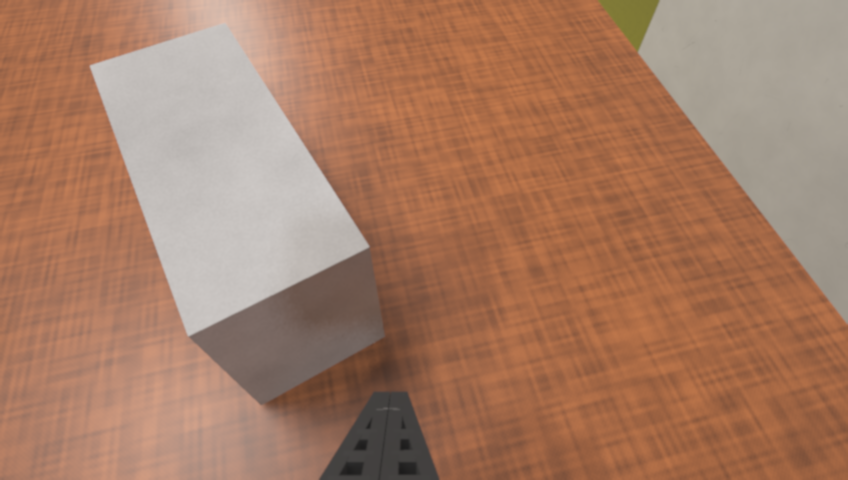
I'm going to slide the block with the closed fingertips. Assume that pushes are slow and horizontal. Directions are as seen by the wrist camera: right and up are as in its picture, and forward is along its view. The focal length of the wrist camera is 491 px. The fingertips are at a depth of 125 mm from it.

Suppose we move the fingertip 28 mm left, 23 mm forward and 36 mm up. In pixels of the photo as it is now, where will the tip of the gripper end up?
[302, 259]

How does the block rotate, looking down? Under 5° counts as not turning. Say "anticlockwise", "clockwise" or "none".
none
